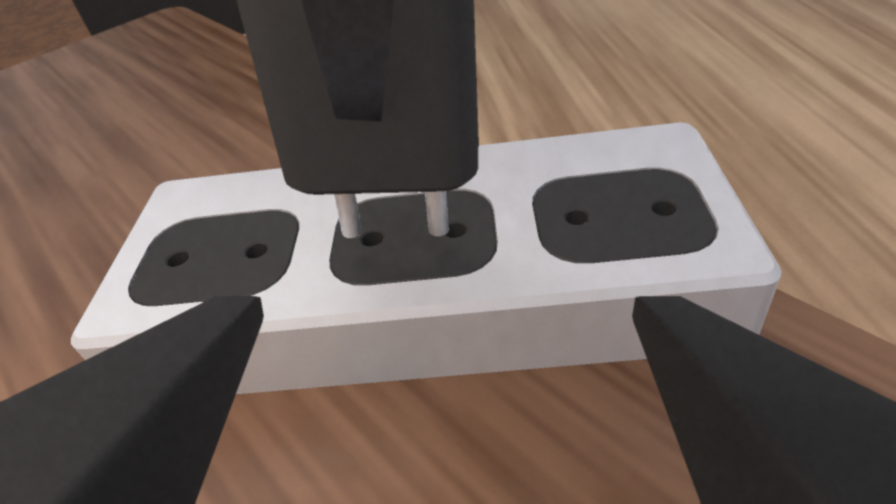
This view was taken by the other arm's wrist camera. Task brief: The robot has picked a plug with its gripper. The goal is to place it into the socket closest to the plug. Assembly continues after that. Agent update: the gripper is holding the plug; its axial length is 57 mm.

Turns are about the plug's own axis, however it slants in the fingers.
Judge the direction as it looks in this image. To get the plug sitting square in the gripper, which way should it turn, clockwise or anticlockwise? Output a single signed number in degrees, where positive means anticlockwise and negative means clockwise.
4
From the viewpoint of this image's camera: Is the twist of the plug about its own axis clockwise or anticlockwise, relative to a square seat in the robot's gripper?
clockwise
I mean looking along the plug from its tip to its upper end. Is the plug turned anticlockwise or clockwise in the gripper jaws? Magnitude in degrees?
4° anticlockwise
